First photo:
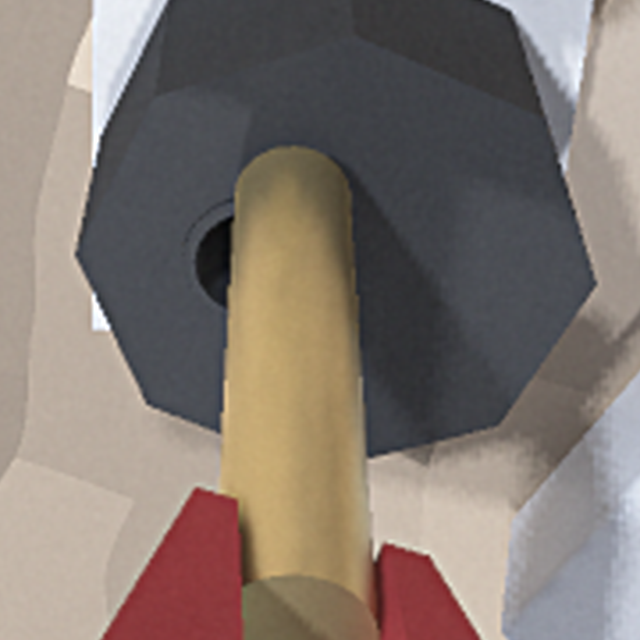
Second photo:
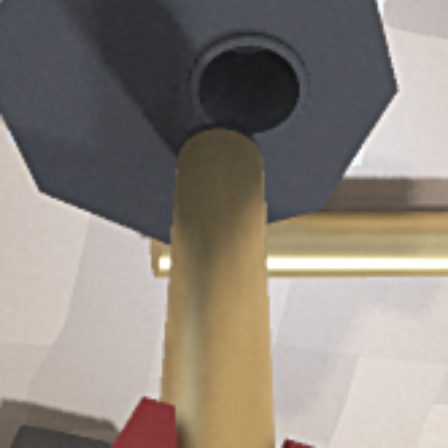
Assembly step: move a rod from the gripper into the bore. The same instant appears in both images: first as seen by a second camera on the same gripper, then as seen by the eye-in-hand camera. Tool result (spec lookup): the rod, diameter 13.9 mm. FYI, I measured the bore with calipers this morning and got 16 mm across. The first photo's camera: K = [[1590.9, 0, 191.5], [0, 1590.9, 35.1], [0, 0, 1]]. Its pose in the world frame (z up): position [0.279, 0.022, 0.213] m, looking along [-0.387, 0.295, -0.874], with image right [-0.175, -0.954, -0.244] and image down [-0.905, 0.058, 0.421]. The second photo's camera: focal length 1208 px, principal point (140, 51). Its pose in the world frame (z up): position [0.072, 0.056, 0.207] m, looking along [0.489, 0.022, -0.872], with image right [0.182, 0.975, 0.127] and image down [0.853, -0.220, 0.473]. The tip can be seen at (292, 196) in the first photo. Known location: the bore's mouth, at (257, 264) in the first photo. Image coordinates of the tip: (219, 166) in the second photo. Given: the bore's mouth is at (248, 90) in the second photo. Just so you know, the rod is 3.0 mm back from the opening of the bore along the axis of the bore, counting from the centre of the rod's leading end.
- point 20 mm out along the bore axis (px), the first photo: (254, 363)
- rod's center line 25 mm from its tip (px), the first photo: (293, 319)
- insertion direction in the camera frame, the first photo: [0.05, -0.44, 0.90]
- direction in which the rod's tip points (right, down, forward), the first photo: [0.05, -0.44, 0.90]
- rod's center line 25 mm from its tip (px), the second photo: (218, 264)
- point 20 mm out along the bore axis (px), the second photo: (250, 161)
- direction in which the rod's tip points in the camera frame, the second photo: [0.07, -0.47, 0.88]
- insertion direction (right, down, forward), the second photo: [0.07, -0.47, 0.88]
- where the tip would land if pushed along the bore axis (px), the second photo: (220, 155)
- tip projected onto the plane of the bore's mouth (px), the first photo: (292, 182)
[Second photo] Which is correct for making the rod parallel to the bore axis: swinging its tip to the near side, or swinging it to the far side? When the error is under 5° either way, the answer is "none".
none
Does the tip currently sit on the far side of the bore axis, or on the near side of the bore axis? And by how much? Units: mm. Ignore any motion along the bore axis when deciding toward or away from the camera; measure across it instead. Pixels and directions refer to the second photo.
far side, 12.1 mm
